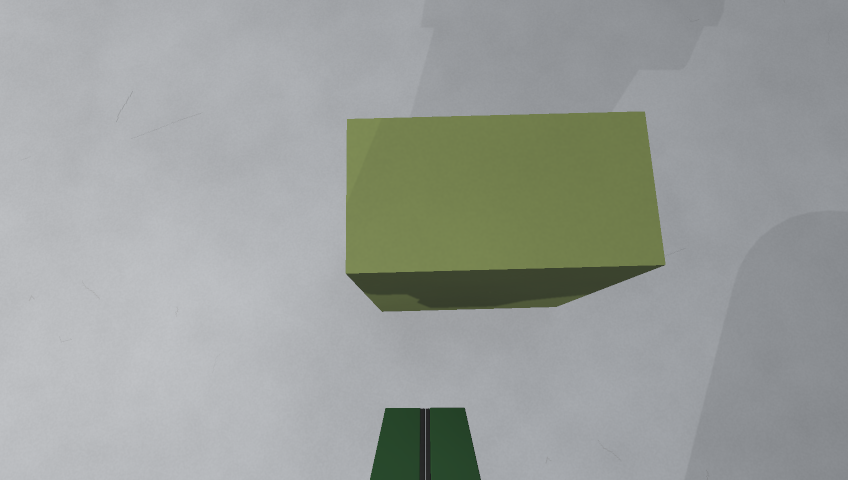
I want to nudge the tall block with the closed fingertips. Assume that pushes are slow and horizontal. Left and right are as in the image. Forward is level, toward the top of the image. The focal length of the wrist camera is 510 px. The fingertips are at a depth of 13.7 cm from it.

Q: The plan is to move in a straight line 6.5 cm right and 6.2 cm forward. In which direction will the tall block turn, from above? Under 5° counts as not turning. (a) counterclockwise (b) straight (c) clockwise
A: a

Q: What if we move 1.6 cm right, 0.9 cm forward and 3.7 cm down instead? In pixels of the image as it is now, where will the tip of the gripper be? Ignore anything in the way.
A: [472, 394]

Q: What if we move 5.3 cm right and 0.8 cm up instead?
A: [633, 442]
